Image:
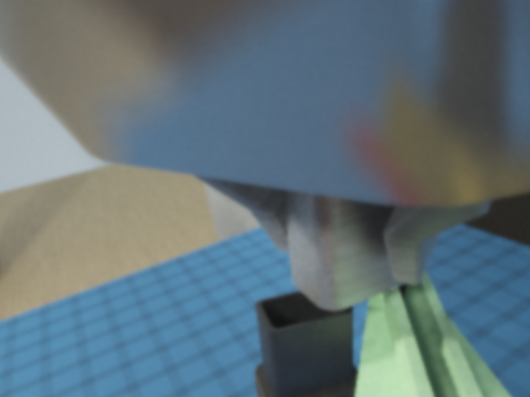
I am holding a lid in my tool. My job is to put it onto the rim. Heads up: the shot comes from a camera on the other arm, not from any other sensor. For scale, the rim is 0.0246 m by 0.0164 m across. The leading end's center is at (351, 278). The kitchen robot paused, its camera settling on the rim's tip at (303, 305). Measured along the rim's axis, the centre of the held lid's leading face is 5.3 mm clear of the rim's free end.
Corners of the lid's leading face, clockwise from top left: (285, 278), (370, 248), (421, 277), (327, 316)
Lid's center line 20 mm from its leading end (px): (350, 211)
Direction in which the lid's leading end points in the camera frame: [0.09, 0.88, 0.47]

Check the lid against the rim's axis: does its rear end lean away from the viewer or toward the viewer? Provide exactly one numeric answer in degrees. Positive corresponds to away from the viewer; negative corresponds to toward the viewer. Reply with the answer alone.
-1

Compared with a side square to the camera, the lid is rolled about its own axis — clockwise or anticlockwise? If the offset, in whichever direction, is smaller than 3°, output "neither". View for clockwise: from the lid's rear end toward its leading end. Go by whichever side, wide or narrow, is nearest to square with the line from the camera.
Anticlockwise

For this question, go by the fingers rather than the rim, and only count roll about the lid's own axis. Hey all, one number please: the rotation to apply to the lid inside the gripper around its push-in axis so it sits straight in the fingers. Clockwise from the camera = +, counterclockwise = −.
-27°

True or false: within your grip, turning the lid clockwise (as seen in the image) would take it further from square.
True

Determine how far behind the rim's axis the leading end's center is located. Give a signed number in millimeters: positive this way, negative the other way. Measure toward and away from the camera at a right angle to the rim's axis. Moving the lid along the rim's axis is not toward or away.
5.8

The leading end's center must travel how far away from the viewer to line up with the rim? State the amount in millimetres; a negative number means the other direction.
-5.8

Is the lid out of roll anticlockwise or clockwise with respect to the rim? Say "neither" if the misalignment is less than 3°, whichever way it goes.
Anticlockwise

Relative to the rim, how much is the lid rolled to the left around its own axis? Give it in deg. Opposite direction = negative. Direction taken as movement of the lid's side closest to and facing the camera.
-9
